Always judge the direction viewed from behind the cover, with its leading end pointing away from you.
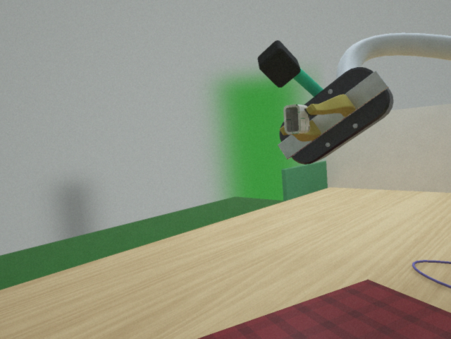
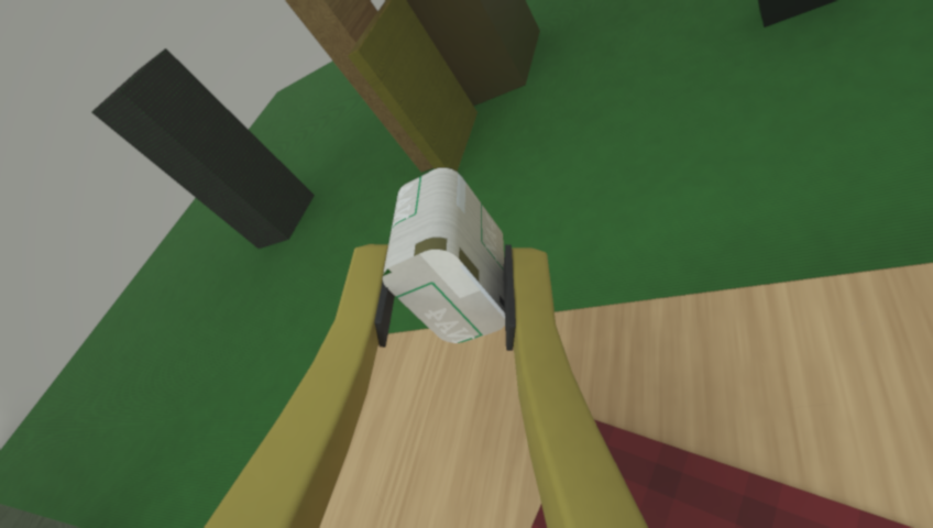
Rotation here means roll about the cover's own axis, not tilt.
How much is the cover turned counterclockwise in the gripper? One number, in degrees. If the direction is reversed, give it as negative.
31

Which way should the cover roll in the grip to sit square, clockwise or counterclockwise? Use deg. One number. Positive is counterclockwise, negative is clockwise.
-31
